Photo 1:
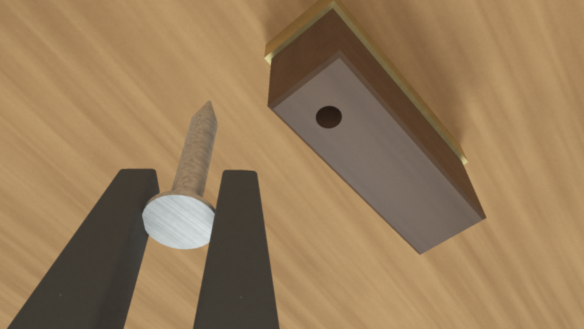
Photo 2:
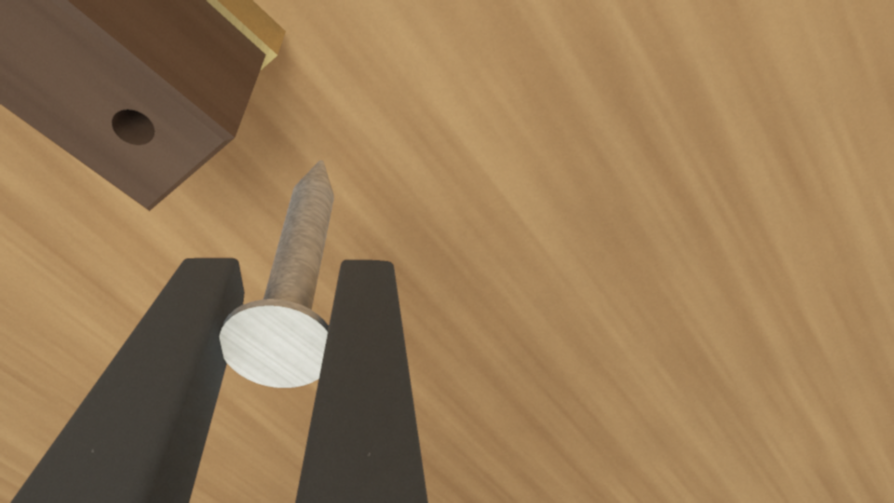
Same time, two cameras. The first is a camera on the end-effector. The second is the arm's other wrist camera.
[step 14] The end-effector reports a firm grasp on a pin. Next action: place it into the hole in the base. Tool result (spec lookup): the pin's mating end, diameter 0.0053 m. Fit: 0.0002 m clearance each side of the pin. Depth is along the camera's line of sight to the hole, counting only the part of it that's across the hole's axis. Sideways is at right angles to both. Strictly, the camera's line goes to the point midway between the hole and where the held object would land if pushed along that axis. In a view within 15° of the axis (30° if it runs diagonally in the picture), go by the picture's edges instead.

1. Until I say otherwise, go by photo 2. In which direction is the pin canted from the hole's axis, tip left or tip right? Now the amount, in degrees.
right, 1 degree
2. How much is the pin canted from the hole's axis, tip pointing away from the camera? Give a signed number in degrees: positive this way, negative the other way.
2
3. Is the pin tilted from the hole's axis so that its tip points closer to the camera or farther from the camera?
farther
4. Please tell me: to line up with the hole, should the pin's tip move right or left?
left
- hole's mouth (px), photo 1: (328, 117)
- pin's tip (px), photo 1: (209, 102)
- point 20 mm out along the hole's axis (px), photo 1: (334, 174)
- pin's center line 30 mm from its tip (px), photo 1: (185, 201)
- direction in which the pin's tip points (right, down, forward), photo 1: [0.01, -0.62, 0.78]
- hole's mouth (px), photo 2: (133, 127)
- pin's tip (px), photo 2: (321, 162)
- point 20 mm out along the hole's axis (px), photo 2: (80, 222)
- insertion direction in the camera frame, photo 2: [0.01, -0.66, 0.76]
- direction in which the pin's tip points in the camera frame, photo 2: [0.01, -0.62, 0.78]
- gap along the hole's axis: 1.4 mm
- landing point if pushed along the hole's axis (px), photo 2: (322, 156)
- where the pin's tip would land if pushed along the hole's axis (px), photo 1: (210, 98)
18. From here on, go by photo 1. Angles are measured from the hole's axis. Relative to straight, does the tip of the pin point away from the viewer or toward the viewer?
toward
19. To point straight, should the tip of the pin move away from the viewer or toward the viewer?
away
